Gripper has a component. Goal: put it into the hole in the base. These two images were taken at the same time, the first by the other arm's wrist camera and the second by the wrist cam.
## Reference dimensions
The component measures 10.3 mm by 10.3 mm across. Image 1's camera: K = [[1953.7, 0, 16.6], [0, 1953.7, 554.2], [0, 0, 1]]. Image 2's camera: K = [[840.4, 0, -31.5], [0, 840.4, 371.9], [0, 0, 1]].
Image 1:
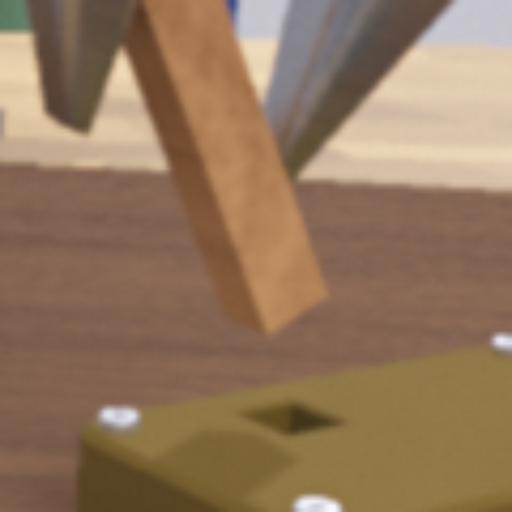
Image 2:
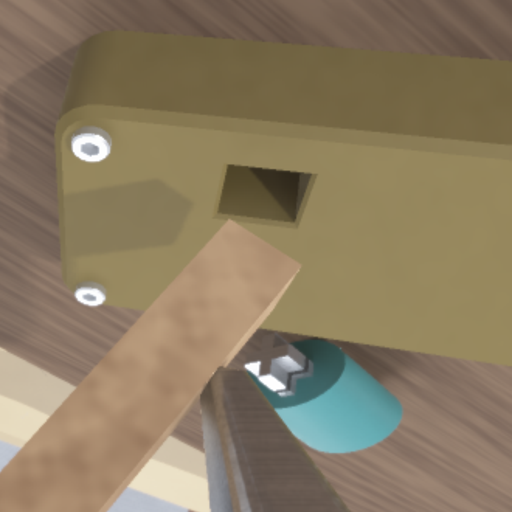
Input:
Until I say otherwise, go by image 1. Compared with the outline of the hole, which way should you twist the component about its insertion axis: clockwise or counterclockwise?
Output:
Twist it counterclockwise.

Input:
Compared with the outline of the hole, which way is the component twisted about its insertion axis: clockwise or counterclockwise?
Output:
It's twisted clockwise.

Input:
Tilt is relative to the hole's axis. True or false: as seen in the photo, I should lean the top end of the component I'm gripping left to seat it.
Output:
False

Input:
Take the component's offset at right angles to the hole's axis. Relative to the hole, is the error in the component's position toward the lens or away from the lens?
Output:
Away from the lens

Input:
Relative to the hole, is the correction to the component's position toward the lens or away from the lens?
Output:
Toward the lens

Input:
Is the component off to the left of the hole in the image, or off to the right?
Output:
It's off to the left.

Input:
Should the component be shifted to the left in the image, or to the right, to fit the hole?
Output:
It should be shifted to the right.

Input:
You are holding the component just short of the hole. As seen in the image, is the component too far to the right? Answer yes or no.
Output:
No

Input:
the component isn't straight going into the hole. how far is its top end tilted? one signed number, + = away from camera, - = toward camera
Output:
-14°

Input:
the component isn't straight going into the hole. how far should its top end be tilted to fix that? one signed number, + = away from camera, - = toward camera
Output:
+14°

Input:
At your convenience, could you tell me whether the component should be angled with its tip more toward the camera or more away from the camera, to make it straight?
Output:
Toward
